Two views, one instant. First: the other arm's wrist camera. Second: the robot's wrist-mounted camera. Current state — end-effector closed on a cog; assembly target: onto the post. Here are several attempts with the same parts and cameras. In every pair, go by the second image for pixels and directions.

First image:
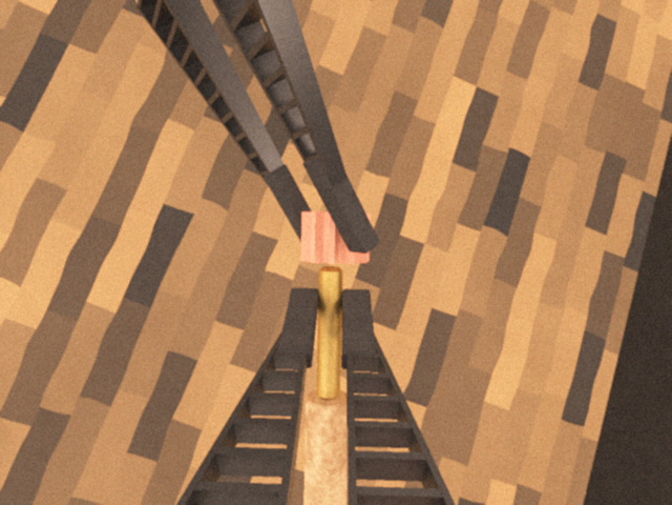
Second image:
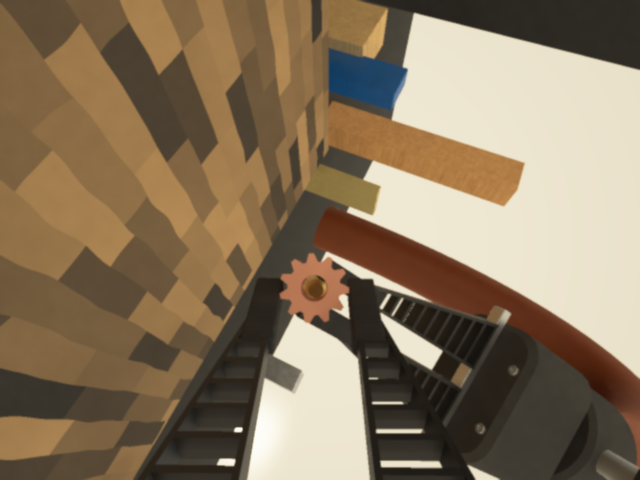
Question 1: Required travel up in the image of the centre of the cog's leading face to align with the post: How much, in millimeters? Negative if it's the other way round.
-1.8
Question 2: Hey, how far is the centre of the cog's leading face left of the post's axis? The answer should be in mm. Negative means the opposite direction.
+0.3

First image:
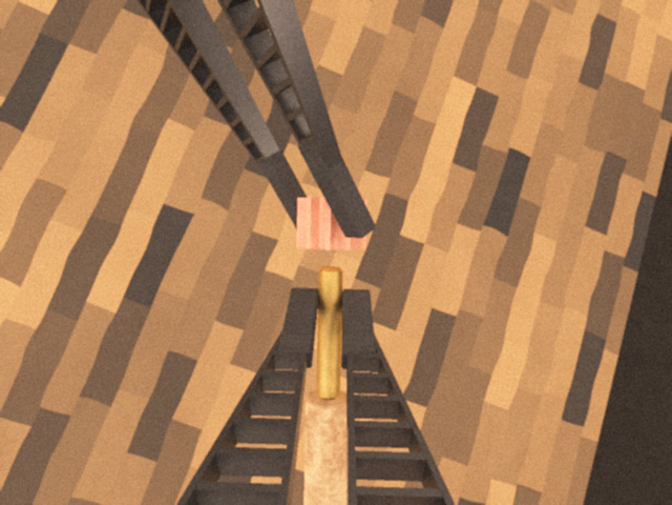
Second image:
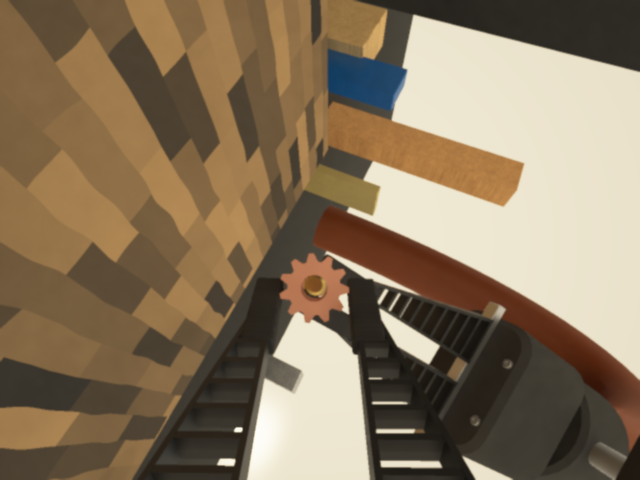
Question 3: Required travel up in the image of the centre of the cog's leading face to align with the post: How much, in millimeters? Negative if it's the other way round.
+0.2
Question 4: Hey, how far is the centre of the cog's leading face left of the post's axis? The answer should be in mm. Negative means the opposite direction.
-0.2

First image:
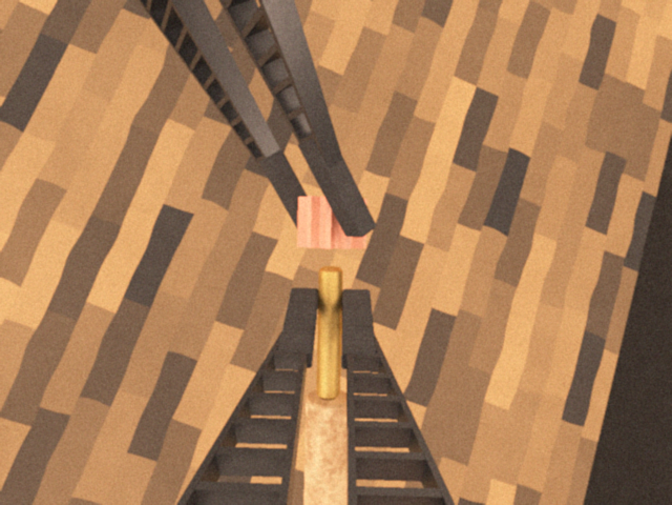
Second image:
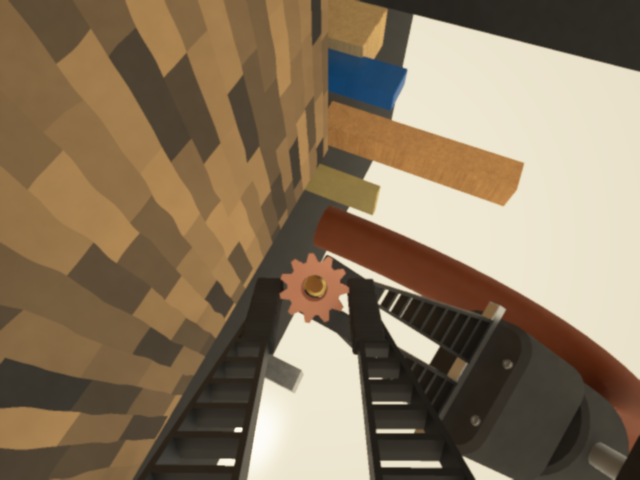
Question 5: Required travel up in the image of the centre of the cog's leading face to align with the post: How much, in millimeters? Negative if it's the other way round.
0.0
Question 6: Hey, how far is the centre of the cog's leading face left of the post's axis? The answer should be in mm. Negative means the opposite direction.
0.0

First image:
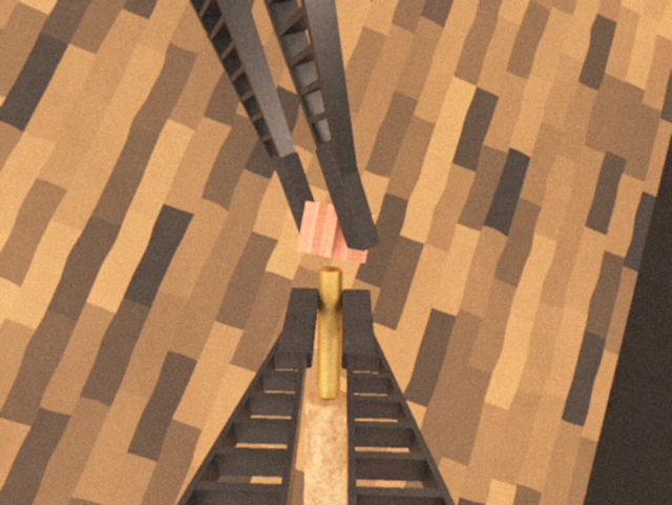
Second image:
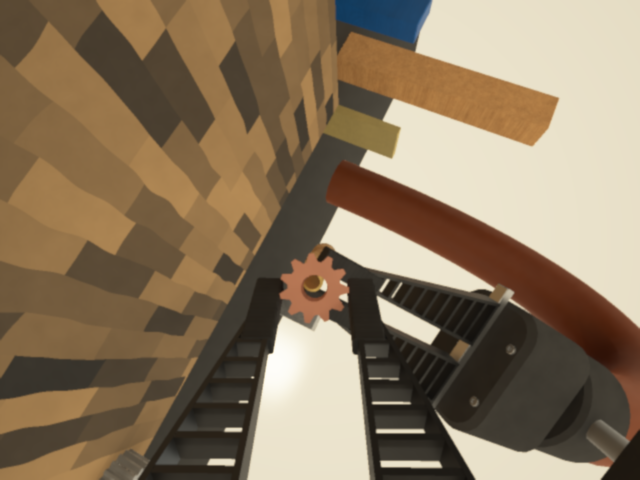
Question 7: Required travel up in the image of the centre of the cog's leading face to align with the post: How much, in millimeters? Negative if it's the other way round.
+1.1
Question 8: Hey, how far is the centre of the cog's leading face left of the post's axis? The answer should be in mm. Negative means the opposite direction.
-1.5
